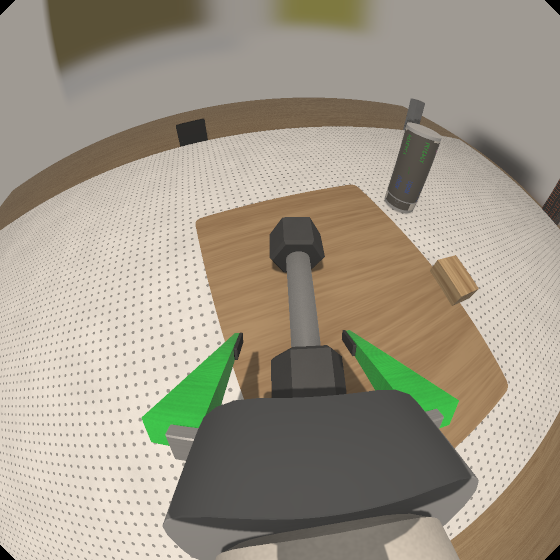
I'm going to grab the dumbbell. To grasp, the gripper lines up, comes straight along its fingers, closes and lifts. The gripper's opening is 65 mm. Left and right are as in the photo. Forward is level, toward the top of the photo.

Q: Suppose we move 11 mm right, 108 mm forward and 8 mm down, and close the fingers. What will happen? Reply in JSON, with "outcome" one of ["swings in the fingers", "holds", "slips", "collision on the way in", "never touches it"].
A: {"outcome": "never touches it"}

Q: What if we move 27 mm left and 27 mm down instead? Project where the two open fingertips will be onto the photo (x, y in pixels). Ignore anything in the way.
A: [212, 349] and [298, 349]

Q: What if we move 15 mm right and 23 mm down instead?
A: [267, 349] and [353, 345]
